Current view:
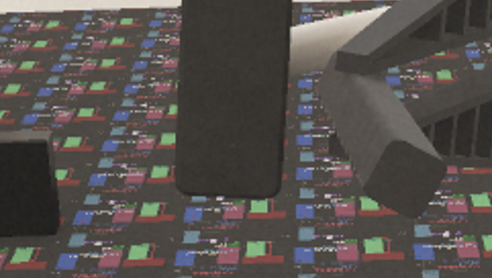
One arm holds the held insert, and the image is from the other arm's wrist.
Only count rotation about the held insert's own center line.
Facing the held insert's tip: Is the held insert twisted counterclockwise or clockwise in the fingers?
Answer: Clockwise
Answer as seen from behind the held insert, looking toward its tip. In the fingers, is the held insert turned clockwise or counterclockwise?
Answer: Counterclockwise
